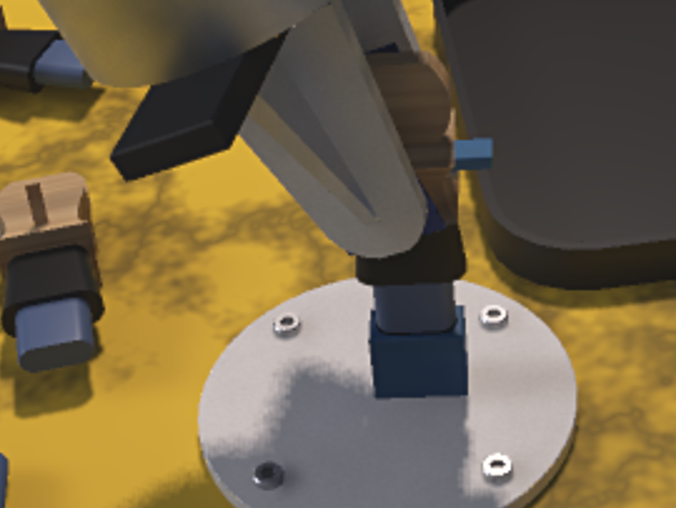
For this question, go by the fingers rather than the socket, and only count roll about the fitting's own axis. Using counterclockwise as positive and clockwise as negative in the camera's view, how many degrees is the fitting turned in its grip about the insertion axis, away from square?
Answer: +10.7°
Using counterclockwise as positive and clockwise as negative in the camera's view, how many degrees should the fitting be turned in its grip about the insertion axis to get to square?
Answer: -10.7°
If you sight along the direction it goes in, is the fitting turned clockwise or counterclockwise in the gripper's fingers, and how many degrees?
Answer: Counterclockwise, 10.7 degrees
